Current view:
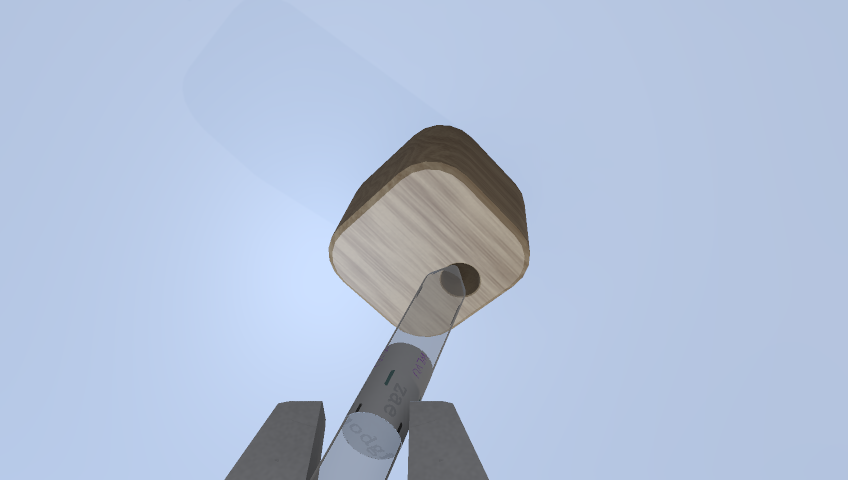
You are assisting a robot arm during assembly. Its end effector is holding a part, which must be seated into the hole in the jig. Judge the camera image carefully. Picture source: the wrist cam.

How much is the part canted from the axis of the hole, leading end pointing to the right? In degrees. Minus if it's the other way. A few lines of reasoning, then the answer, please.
Leading end at [453, 269]
50 mm back along its center line: [376, 425]
If it were straight, that would be at [433, 434]
The difference has a component of 57.5 px to the left
At about 6.25 px/mm, that's 57.5 / 6.25 = 9.2 mm
Its rear end leans asin(9.2 / 50) = 11° that way, so its leading end points to the right
Final answer: +11
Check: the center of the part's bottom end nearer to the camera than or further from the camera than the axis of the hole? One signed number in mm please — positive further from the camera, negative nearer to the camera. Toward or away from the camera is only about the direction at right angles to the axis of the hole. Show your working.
Leading end at [453, 269], hole at [460, 280]
Gap along the axis ≈ 16.7 mm
Pushed straight in, it lands at [457, 236]
Its miss has a component of 43.4 px nearer to the camera
Scale that way ≈ 3.2 px/mm
Offset = 43.4 / 3.2 = 13.6 mm
Final answer: -13.6
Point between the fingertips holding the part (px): [367, 410]
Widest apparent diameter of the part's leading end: 11 px
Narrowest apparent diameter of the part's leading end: 9 px
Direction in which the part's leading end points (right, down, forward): [0.29, -0.46, 0.84]
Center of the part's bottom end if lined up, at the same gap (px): [456, 316]
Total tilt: 11°
